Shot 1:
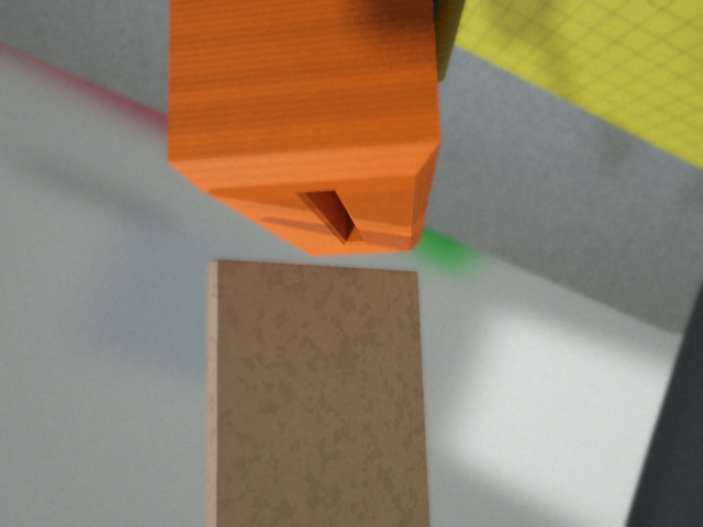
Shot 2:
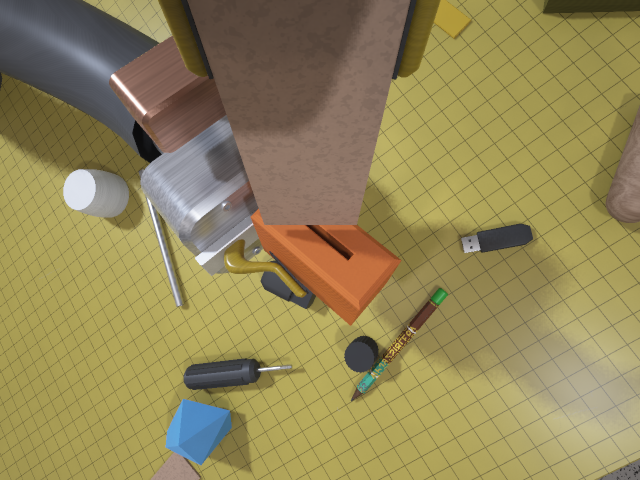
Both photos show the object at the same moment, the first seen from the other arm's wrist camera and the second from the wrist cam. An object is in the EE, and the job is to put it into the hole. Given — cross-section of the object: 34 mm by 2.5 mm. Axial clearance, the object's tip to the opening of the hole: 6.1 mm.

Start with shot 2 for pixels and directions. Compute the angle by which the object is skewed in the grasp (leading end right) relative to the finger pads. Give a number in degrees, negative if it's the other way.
0
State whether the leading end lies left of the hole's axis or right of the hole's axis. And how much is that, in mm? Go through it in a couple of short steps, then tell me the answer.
Leading end at (310, 221), hole at (316, 228)
Gap along the axis ≈ 6.1 mm
Pushed straight in, it lands at (310, 228)
Its miss has a component of 5.6 px left
Scale that way ≈ 2.61 px/mm
Offset = 5.6 / 2.61 = 2.1 mm
Answer: 2.1 mm left
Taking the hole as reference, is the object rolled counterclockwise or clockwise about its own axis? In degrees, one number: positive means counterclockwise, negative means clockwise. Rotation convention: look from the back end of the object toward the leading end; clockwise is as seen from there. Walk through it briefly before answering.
Across its leading end, its midline runs from (264, 221) to (356, 222)
Matched to the hole, that would run from (277, 194) to (345, 250)
So it's rolled about 41° counterclockwise
Answer: 41
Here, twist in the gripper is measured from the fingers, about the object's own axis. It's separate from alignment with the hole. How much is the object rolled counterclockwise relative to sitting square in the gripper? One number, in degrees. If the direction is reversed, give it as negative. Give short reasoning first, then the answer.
Across its leading end, its midline runs from (264, 221) to (356, 222)
Square in the fingers, that would run from (264, 221) to (356, 222)
So it's rolled about 0°
Answer: 0
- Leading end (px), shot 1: (331, 267)
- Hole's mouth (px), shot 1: (341, 225)
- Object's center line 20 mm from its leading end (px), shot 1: (334, 416)
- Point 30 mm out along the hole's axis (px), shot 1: (348, 444)
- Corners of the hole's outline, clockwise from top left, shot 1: (301, 193), (333, 191), (364, 243), (346, 244)
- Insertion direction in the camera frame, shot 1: [-0.03, -0.99, 0.11]
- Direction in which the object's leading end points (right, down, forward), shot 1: [-0.03, -0.99, 0.11]
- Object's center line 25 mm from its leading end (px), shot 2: (309, 190)
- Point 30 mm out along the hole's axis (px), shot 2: (315, 192)
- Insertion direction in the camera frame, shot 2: [0.00, 0.34, 0.94]
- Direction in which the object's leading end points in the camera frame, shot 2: [0.00, 0.34, 0.94]
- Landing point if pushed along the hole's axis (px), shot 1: (330, 224)
